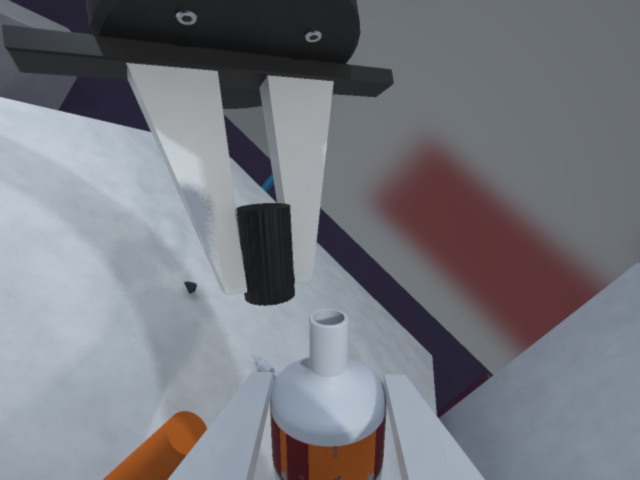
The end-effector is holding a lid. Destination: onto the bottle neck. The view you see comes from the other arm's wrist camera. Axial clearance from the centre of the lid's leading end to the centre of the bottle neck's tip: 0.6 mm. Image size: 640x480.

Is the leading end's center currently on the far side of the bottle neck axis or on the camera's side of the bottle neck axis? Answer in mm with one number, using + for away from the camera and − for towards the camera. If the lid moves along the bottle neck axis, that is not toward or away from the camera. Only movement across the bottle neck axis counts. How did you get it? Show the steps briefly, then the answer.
Leading end at (270, 295), bottle neck at (328, 317)
Gap along the axis ≈ 0.6 mm
Pushed straight on, it lands at (270, 297)
Its miss has a component of 21.4 px away from the camera
Scale that way ≈ 1.56 px/mm
Offset = 21.4 / 1.56 = 13.7 mm
Answer: 13.7
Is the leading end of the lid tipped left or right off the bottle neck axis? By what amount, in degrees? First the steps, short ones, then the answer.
Leading end at (270, 295)
20 mm back along its center line: (265, 231)
If it were straight, that would be at (267, 231)
The difference has a component of 2.3 px left
At about 3.48 px/mm, that's 2.3 / 3.48 = 0.7 mm
Its rear end leans asin(0.7 / 20) = 2° that way, so its leading end points right
Answer: 2° right
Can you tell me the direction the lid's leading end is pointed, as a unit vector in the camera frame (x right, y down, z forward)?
[0.04, 0.97, 0.23]
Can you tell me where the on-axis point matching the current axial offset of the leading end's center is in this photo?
(328, 315)
